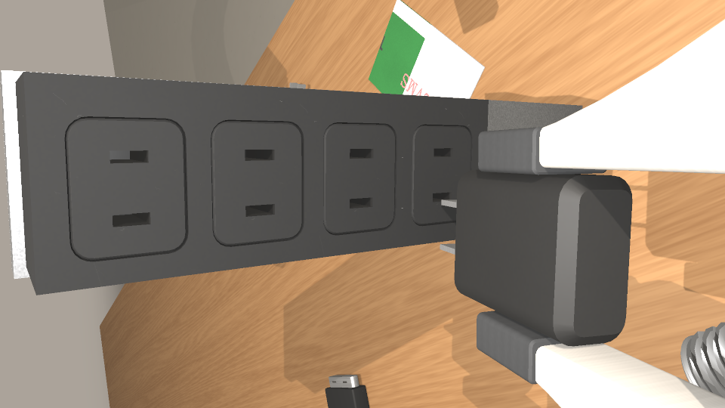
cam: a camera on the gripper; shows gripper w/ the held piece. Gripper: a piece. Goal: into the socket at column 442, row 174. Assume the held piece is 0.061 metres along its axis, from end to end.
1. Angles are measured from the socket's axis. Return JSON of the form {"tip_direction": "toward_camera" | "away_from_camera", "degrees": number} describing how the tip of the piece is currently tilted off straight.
{"tip_direction": "away_from_camera", "degrees": 16.3}
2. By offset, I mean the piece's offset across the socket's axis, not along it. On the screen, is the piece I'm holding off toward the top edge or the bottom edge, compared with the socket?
bottom
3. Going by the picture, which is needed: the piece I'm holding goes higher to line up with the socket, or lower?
higher
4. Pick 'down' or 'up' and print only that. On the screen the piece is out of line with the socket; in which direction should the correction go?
up
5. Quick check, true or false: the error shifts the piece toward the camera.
False
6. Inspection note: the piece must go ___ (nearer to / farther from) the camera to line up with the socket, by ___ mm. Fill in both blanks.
Nearer to, 3.9 mm
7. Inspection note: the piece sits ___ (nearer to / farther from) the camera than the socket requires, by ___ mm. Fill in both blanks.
Farther from, 3.9 mm
